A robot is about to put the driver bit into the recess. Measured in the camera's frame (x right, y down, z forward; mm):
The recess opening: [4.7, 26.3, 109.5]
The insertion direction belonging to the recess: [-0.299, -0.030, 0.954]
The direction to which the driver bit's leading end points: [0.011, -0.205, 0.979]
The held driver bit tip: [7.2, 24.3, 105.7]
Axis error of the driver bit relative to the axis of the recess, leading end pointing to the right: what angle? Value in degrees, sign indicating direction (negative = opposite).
18
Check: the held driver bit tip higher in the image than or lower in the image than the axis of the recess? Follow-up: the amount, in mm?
2.1 mm higher
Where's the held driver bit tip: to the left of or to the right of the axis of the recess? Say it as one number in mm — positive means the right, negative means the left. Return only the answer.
1.3
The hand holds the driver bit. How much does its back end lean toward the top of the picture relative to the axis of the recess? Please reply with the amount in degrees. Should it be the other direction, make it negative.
-10
